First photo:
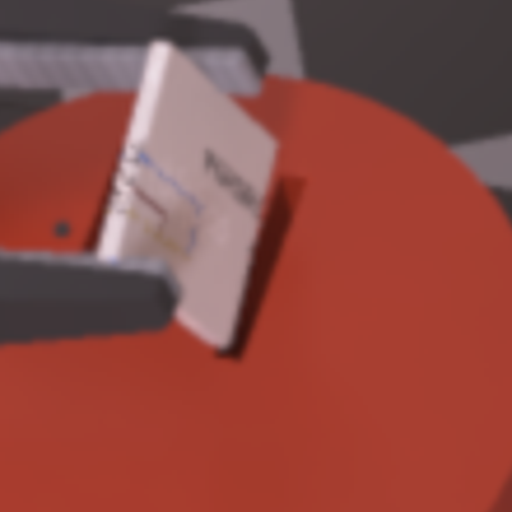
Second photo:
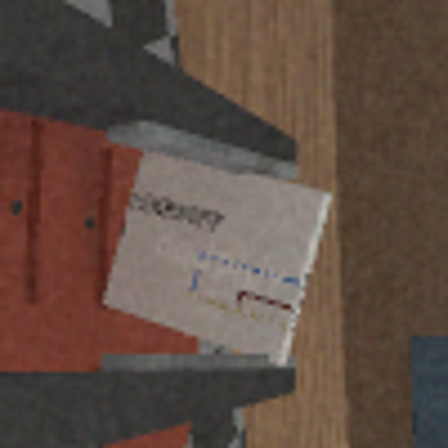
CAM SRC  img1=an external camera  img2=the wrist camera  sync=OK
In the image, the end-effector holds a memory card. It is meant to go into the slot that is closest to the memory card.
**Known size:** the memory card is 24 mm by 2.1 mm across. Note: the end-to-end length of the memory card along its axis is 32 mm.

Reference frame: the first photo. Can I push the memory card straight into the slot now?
No. Tilt the memory card's tail end 15 degrees right and 10 degrees away from the camera, pivoting on its leading end. Shift the memory card 1.2 mm right. Then push it straight in.
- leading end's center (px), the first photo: (245, 243)
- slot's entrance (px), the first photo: (261, 265)
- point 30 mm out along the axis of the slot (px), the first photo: (221, 113)
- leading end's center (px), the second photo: (126, 226)
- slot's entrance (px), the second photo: (104, 226)
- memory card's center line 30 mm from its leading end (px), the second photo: (292, 275)
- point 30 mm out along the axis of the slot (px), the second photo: (287, 217)
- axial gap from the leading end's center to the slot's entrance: 4.6 mm
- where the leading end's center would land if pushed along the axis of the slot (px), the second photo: (100, 228)
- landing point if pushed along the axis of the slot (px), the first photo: (251, 265)
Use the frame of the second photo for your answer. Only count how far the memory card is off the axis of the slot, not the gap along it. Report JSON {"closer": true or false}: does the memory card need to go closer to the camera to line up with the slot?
{"closer": false}
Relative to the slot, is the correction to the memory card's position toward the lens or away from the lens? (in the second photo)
Away from the lens
